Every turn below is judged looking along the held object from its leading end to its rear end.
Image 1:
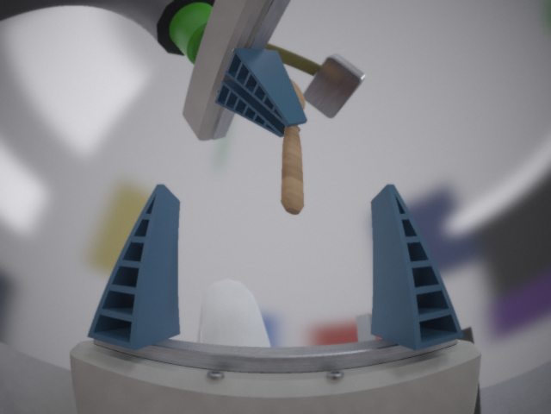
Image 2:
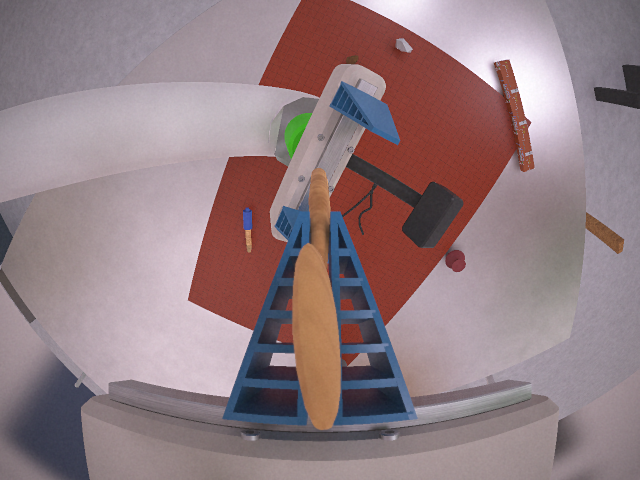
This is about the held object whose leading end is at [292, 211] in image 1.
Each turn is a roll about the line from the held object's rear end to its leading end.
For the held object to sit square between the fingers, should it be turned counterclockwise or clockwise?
Counterclockwise

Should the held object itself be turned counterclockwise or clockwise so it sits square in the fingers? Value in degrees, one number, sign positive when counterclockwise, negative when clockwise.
+14
